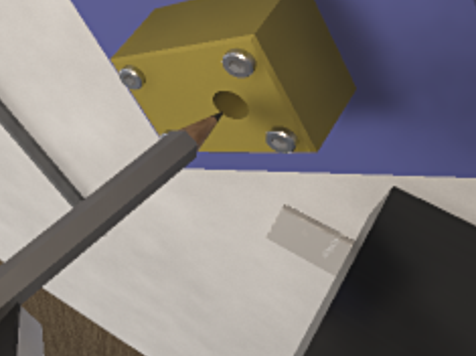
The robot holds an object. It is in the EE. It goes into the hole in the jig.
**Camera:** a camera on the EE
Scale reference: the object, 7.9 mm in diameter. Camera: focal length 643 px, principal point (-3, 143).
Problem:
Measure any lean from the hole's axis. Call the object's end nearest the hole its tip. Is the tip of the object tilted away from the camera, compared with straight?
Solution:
Yes
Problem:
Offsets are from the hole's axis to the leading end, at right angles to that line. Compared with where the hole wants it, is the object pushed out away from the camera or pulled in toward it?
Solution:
Pulled in
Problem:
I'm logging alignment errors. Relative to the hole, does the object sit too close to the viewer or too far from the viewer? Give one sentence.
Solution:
It sits too close to the viewer.
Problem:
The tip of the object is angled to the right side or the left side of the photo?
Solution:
It is angled to the right side.
